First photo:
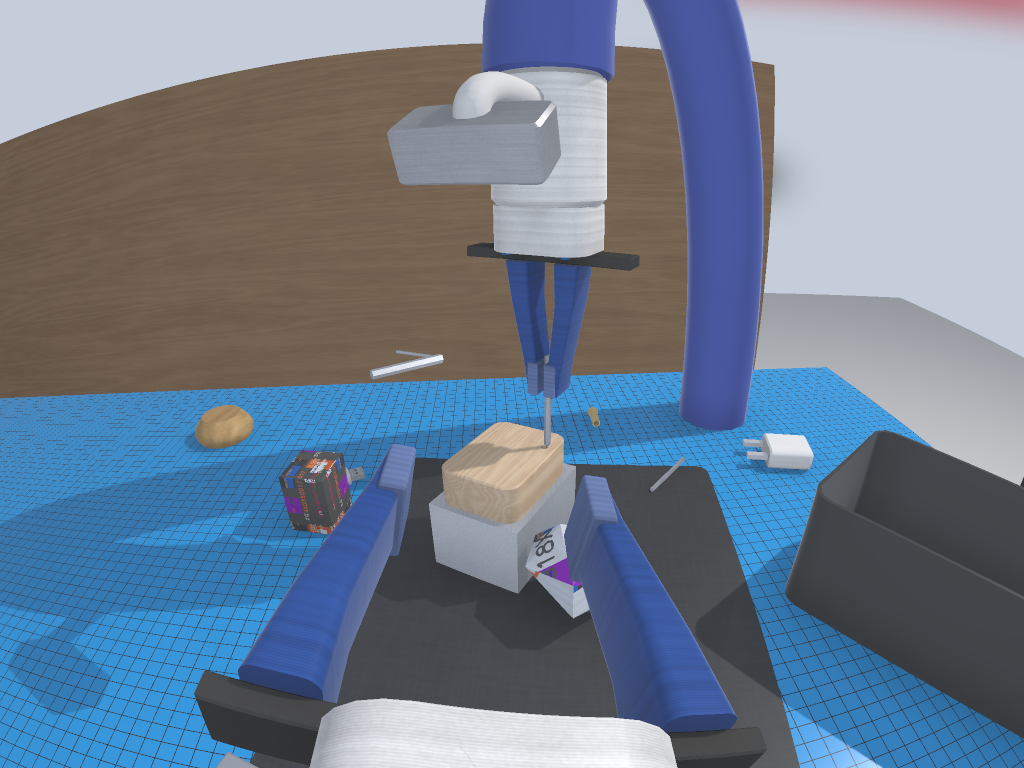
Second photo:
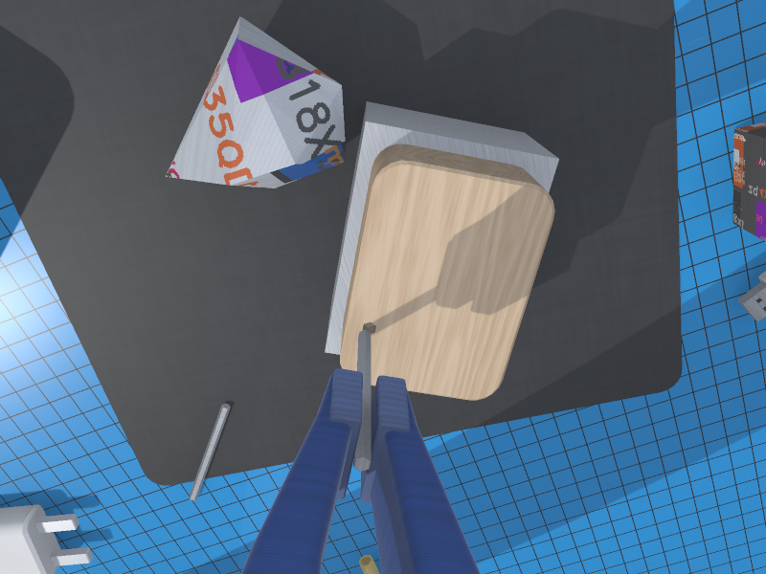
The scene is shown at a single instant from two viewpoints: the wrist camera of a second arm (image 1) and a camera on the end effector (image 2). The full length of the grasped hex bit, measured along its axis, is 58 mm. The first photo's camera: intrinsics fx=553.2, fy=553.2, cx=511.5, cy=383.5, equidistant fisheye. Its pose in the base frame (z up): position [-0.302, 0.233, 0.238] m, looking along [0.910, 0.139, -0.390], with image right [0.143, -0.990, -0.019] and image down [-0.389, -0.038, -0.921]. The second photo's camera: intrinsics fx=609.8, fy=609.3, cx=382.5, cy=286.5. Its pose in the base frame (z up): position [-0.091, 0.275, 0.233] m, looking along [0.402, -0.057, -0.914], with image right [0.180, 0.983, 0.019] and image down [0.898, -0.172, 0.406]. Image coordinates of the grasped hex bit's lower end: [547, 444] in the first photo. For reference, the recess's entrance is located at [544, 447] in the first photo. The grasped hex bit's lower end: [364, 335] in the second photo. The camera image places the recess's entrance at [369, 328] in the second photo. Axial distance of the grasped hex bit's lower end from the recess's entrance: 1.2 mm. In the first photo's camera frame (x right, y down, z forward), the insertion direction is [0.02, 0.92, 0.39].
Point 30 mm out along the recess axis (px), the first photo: [544, 402]
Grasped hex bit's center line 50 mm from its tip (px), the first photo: [548, 368]
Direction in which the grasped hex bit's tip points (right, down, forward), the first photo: [0.02, 0.92, 0.39]
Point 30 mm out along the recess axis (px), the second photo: [369, 383]
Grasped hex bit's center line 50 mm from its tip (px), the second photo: [362, 441]
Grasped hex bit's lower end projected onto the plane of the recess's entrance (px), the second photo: [364, 333]
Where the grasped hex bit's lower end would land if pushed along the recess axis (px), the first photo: [547, 446]

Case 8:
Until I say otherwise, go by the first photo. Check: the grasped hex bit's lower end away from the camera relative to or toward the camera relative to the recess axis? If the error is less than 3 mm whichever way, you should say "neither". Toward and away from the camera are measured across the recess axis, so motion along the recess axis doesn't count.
neither

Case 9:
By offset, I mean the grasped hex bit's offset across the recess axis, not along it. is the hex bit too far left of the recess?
no

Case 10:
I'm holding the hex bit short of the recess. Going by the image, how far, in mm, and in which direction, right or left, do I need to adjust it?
2 mm, left

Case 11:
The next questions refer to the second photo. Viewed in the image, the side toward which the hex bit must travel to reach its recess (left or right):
Right

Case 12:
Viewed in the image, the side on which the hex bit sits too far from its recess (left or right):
Left
